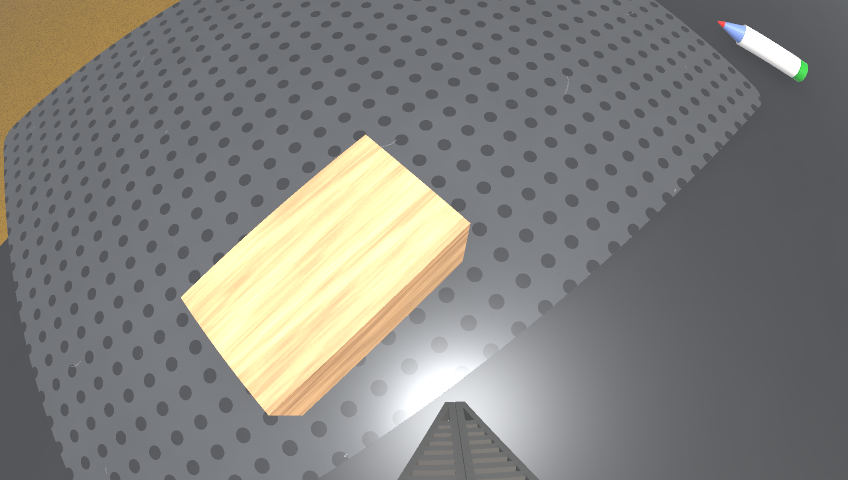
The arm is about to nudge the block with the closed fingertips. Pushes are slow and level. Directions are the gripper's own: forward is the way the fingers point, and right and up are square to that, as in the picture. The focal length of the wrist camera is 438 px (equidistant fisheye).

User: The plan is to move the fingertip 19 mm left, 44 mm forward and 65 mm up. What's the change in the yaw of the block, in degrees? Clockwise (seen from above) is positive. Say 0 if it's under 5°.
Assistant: -28

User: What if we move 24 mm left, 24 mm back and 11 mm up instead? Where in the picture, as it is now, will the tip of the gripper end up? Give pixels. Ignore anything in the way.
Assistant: [389, 419]
